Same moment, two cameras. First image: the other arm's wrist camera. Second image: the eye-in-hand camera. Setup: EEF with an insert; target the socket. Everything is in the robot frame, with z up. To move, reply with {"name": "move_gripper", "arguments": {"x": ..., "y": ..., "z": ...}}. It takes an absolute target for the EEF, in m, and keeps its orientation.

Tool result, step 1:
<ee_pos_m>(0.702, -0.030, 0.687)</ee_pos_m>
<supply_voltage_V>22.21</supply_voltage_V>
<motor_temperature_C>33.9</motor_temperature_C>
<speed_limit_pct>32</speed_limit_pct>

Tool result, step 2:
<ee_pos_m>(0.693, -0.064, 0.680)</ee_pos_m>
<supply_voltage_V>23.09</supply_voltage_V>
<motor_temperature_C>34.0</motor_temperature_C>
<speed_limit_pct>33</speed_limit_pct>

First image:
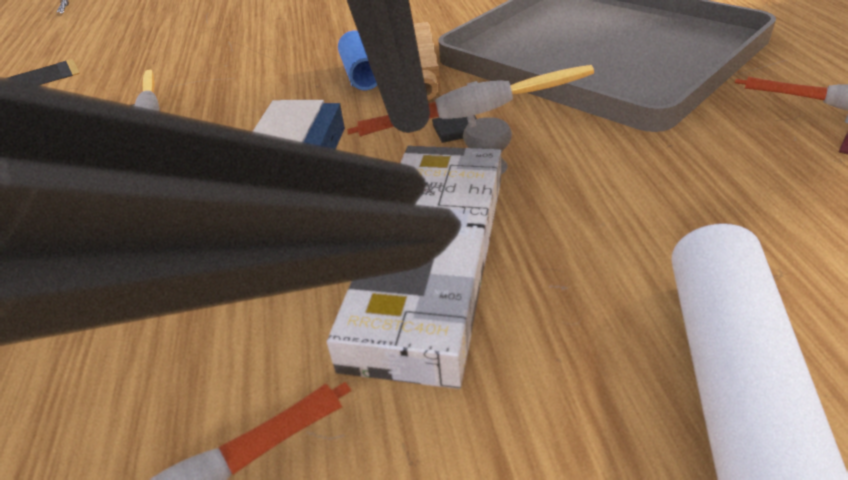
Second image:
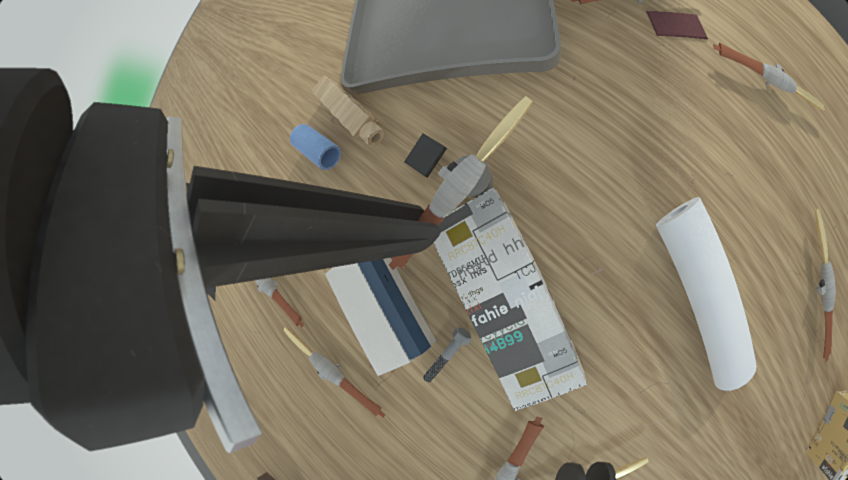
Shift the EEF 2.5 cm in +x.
{"name": "move_gripper", "arguments": {"x": 0.718, "y": -0.064, "z": 0.680}}

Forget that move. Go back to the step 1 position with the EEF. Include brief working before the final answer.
Now at (0.693, -0.064, 0.680)
Move by (0.009, 0.034, 0.007)
x: 0.693 + 0.009 = 0.702
y: -0.064 + 0.034 = -0.030
z: 0.680 + 0.007 = 0.687
Answer: {"name": "move_gripper", "arguments": {"x": 0.702, "y": -0.030, "z": 0.687}}
